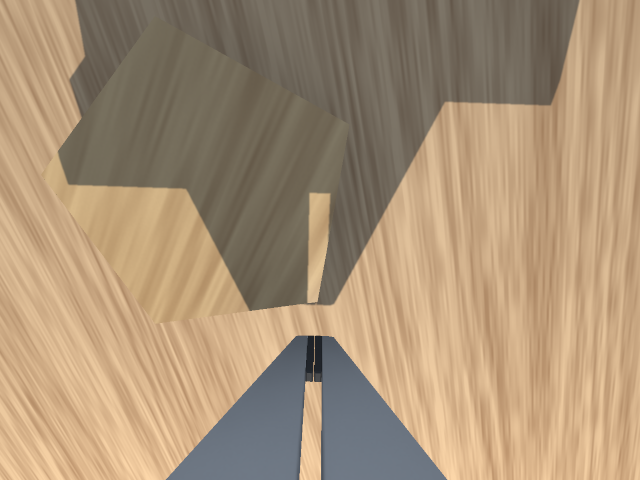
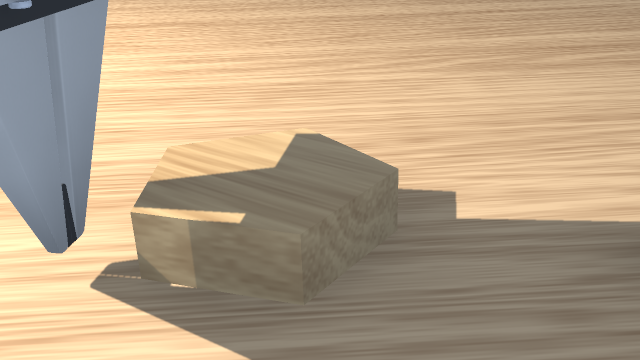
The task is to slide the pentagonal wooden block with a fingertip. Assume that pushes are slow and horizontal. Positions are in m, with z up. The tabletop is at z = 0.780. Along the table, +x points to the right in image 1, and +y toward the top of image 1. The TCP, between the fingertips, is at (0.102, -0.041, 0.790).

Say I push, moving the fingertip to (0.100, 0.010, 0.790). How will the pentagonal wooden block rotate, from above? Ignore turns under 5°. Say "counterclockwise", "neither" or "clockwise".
counterclockwise

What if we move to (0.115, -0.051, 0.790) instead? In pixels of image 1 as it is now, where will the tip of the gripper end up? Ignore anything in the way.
(348, 362)

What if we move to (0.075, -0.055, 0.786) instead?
(247, 362)

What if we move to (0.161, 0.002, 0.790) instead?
(492, 228)

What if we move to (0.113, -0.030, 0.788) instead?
(343, 310)

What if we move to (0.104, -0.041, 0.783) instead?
(318, 328)

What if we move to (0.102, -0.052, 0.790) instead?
(314, 363)
